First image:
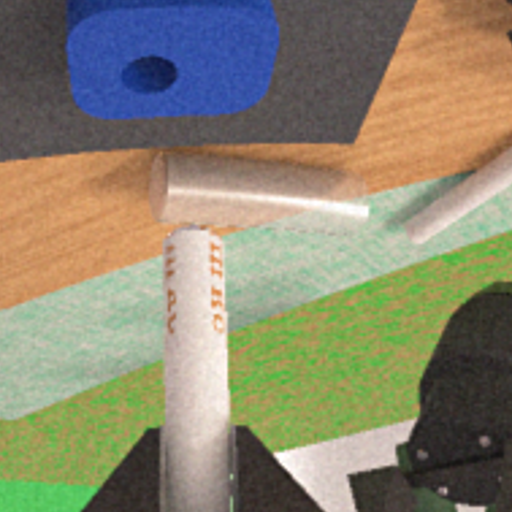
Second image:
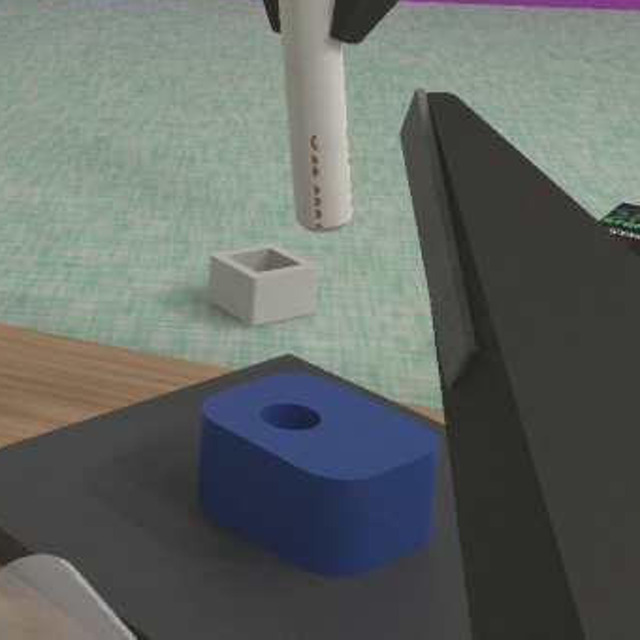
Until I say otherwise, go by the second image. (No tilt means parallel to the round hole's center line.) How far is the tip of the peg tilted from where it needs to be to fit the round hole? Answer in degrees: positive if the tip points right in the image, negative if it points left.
+7°

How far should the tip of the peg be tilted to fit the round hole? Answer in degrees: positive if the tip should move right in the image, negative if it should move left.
-7°

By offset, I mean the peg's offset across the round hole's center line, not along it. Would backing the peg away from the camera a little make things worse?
No

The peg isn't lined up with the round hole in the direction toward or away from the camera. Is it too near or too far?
Too near

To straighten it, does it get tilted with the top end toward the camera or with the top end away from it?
Top away

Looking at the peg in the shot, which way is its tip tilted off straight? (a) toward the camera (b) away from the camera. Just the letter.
b

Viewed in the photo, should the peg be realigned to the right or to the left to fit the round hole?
Left
